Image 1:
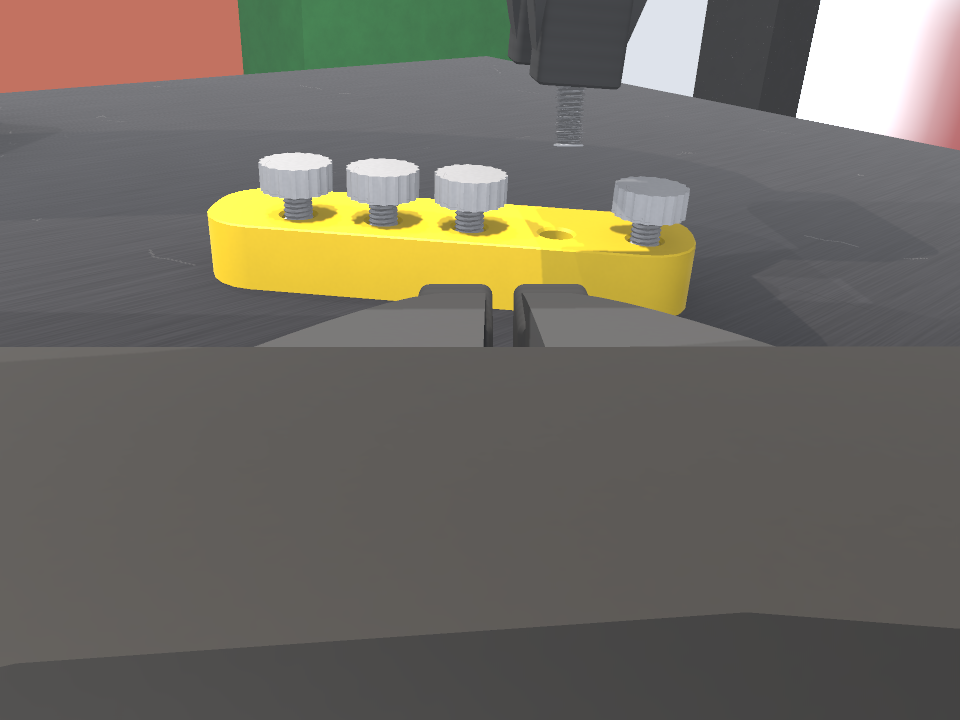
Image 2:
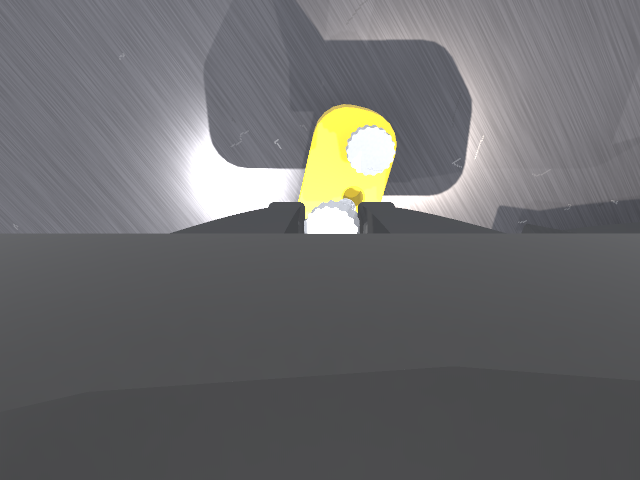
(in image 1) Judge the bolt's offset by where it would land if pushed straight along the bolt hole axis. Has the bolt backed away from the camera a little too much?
Yes
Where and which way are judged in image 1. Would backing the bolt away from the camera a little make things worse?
Yes
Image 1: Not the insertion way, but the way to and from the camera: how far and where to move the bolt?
3 mm closer to the camera
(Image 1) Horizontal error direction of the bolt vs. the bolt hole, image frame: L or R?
R
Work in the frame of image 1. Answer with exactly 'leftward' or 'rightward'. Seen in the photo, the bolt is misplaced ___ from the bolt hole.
rightward
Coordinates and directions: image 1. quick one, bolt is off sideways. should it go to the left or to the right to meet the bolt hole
to the left
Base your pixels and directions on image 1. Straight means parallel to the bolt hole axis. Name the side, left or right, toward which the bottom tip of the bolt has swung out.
right
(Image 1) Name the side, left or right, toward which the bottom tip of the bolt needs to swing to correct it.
left
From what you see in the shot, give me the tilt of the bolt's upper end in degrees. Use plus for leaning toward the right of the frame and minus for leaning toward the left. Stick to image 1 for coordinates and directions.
-3°
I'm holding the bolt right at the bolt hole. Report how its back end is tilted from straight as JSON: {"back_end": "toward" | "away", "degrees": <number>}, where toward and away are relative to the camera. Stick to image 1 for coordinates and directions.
{"back_end": "away", "degrees": 12}
